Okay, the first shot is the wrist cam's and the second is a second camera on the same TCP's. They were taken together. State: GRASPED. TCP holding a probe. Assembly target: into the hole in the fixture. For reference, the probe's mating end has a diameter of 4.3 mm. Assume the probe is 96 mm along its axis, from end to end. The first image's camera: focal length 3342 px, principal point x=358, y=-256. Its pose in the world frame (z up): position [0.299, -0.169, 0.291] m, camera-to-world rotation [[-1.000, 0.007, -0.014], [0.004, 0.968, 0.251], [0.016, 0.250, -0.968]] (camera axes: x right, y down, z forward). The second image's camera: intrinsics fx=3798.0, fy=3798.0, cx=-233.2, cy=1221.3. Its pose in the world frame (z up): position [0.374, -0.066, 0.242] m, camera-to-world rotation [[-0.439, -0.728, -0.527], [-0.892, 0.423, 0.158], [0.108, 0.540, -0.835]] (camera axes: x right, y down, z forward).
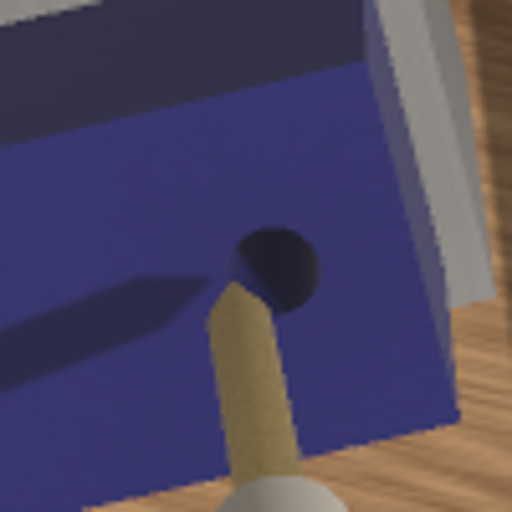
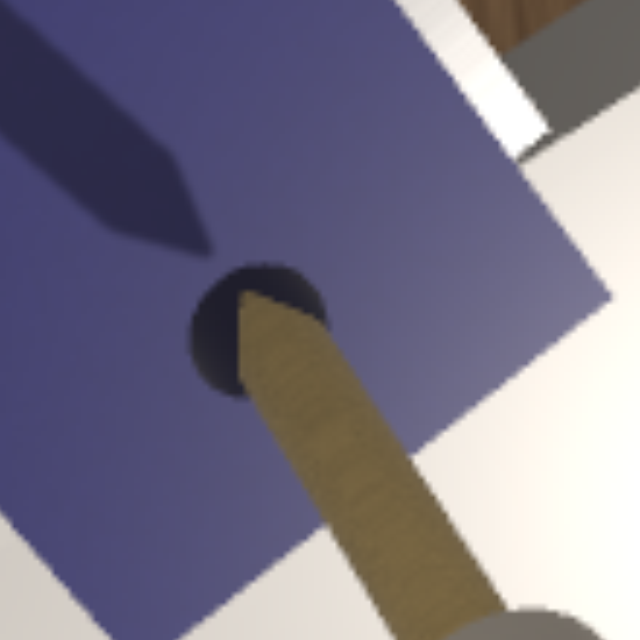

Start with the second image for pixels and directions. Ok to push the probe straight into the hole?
No. Tilt the probe's back end 2.8° left and 4.6° toward the top of the picture, pivoting on its leading end. Shift the probe 1.2 mm right and 2.5 mm toward the bottom of the picture. Then push it straight in.
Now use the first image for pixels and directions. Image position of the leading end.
x=232, y=285
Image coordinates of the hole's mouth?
x=273, y=271
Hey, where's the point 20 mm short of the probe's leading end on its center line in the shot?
x=255, y=412
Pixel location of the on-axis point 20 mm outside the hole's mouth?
x=271, y=398
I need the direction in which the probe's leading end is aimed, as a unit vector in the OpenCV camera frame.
[-0.11, -0.24, 0.96]
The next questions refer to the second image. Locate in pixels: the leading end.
x=247, y=297
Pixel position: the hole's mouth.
x=258, y=332
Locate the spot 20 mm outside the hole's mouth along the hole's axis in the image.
x=362, y=498
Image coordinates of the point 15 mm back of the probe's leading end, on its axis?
x=339, y=445
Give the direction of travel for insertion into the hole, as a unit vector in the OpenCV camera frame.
[-0.11, -0.54, 0.83]
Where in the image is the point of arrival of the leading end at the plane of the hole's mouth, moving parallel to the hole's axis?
x=235, y=279
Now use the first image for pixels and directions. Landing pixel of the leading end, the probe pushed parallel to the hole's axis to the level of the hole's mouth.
x=233, y=271
